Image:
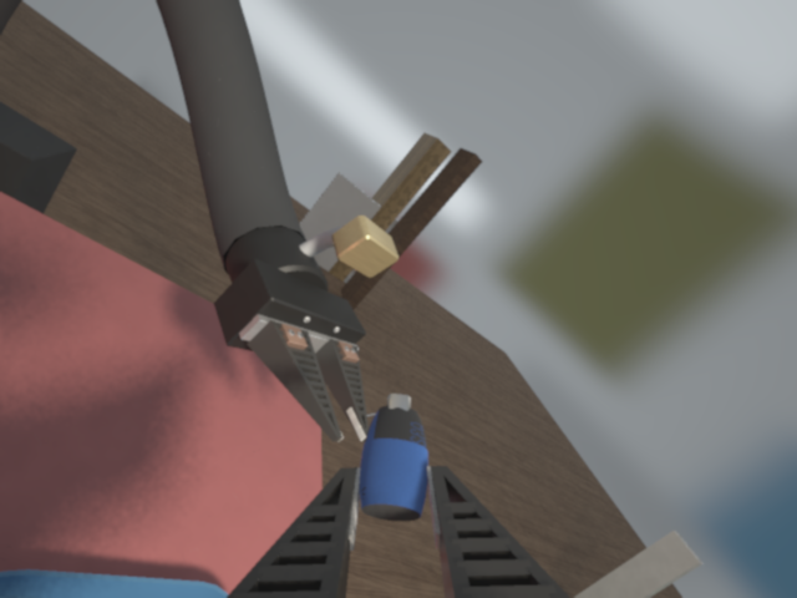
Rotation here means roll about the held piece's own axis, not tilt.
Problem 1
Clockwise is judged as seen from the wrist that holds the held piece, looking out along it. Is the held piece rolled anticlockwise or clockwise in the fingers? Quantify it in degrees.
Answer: 7° clockwise

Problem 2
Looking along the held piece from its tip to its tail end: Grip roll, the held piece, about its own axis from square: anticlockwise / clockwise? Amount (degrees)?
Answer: 7° anticlockwise
